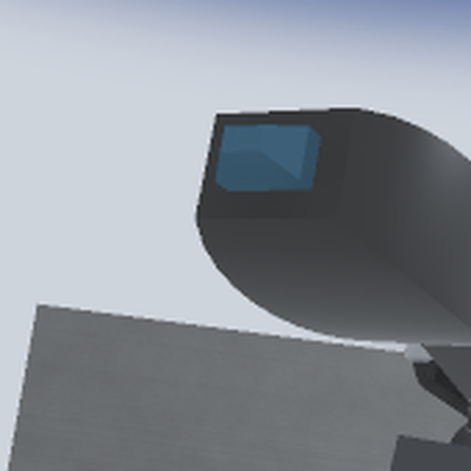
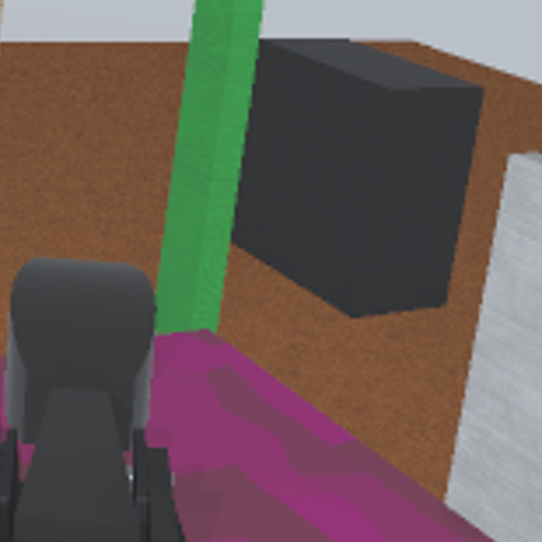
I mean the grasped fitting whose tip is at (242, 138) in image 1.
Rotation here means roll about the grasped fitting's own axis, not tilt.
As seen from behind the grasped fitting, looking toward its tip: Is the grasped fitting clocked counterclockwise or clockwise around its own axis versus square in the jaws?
Clockwise

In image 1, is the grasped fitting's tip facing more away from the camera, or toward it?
Toward
